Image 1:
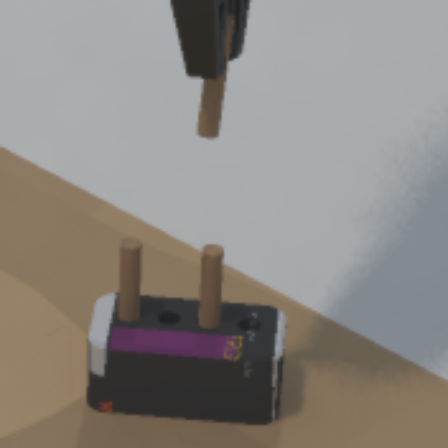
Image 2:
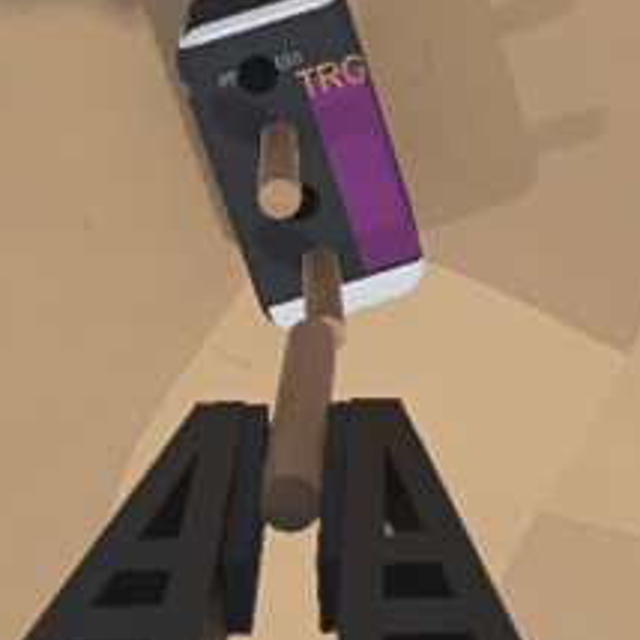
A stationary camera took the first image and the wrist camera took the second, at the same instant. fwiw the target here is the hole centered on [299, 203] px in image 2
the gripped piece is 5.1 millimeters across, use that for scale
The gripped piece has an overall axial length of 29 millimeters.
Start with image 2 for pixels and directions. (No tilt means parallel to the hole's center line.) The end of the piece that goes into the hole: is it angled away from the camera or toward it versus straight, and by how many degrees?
Away from the camera, 3°

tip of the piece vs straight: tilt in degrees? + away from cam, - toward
+3°

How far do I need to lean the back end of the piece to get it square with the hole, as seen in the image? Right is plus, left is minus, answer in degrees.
5°

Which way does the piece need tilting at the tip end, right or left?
Left

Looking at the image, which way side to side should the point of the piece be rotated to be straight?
Left

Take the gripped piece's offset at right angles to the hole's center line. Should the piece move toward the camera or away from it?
away

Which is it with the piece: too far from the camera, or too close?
Too close to the camera, 8 mm.
